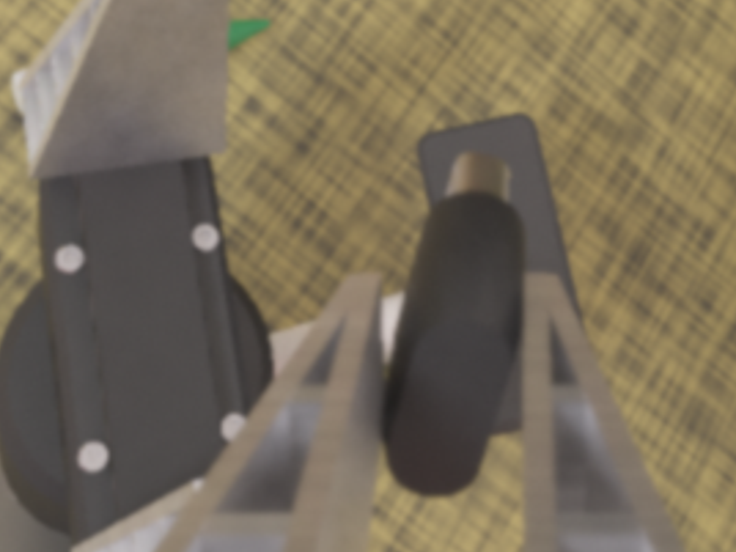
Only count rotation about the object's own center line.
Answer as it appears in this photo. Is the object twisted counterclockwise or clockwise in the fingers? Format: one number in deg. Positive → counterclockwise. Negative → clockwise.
-15.0
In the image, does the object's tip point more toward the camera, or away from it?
away
